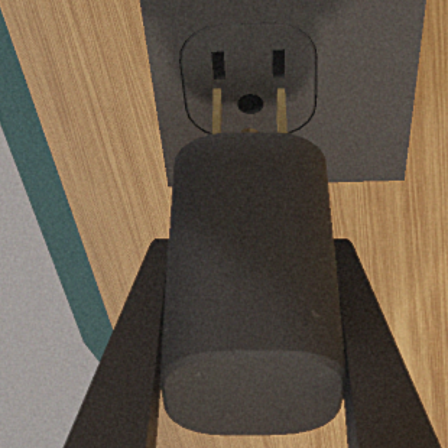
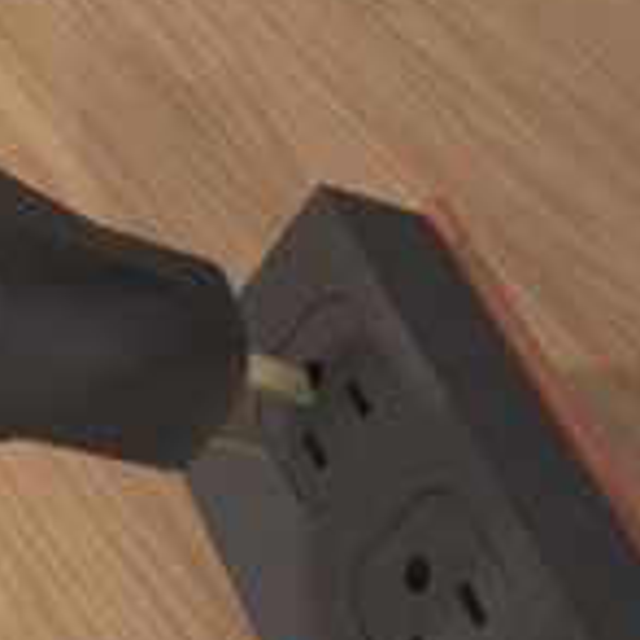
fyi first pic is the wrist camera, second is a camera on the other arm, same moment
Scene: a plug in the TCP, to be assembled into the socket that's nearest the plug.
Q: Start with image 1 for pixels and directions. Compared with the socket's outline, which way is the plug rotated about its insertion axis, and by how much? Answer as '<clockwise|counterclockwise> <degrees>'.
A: clockwise 2

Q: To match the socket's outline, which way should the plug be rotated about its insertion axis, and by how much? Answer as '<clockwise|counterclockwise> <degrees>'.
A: counterclockwise 2

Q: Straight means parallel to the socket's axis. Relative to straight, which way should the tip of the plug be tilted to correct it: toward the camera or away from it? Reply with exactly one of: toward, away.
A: away

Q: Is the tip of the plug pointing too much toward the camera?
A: Yes

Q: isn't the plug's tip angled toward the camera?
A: yes
